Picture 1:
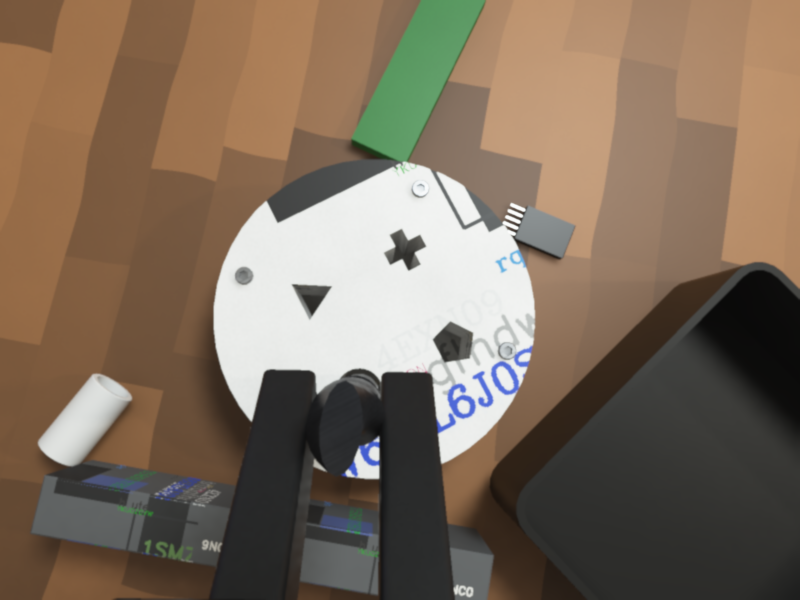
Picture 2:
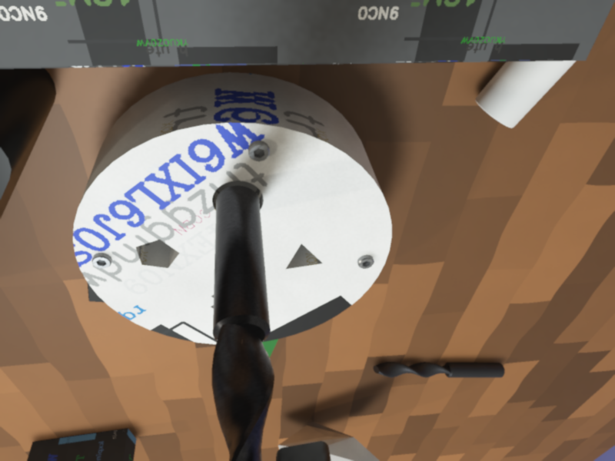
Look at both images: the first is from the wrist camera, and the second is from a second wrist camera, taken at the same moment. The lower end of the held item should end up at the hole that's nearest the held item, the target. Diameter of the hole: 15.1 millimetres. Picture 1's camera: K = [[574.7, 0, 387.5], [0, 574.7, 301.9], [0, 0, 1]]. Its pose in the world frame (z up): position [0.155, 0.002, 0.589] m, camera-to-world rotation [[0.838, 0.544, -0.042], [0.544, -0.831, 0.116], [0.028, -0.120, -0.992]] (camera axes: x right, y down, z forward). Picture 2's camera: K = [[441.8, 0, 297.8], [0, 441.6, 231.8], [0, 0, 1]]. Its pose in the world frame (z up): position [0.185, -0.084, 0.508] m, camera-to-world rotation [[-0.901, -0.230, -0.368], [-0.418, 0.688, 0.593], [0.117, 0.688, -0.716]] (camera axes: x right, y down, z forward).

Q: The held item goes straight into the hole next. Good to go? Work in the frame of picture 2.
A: Yes. It's lined up and straight, so slide it straight in.
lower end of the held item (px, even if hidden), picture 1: [359, 393]
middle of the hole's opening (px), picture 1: [359, 392]
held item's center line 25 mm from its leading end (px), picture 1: [356, 398]
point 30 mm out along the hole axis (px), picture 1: [356, 396]
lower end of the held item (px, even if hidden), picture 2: [237, 200]
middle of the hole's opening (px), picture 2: [238, 201]
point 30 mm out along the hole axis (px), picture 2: [240, 278]
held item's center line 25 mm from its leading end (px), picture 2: [239, 262]
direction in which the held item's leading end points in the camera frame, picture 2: [-0.12, -0.68, 0.72]
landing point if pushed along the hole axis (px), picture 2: [237, 199]
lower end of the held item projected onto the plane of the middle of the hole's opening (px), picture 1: [359, 393]
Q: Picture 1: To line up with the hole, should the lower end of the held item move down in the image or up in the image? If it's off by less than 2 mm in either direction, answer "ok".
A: ok
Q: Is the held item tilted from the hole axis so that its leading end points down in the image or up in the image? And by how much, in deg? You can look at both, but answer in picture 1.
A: 0°
